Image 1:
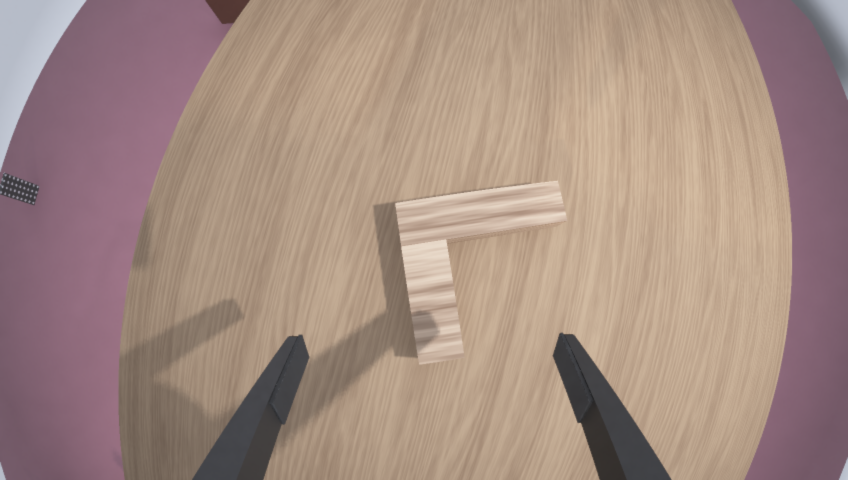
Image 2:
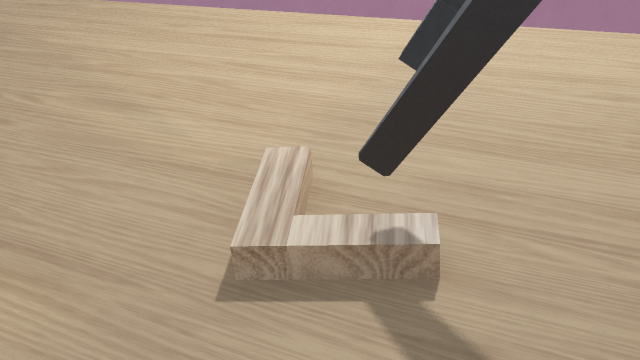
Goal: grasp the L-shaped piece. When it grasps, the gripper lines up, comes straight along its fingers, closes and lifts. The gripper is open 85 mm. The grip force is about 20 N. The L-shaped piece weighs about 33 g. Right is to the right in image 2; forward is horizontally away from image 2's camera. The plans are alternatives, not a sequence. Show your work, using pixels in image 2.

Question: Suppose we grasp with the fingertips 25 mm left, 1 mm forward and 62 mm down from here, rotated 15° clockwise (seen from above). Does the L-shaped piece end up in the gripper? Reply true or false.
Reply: Open fingertips: (280, 319) and (380, 204)
Their height above the table: 7 mm
Way in: clear.
The fingers overlap it by 15 mm from their tips.
Width at the pads: 29 mm
Once gripped, the pads press on it head-on.
Weight: about 33 g
Center of mass: (309, 220)
The pads can hold that.
Answer: true

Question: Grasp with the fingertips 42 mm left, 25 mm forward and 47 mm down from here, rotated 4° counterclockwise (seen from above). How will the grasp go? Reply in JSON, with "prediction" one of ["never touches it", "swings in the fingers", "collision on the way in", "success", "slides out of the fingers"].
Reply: Open fingertips: (267, 252) and (309, 150)
Their height above the table: 23 mm
Way in: clear.
Between the pads: nothing. They close 4 mm short of it.
Answer: {"prediction": "never touches it"}

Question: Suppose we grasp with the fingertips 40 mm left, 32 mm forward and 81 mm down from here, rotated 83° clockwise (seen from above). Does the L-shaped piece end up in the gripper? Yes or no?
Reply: Open fingertips: (214, 251) and (398, 250)
Their height above the table: -12 mm
Way in: a finger hits the L-shaped piece at (398, 230).
Answer: No

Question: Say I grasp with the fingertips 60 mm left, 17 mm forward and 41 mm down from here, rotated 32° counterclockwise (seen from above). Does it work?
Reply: Open fingertips: (225, 153) and (273, 248)
Their height above the table: 29 mm
Way in: clear.
Between the pads: nothing. They close 11 mm short of it.
Answer: No.
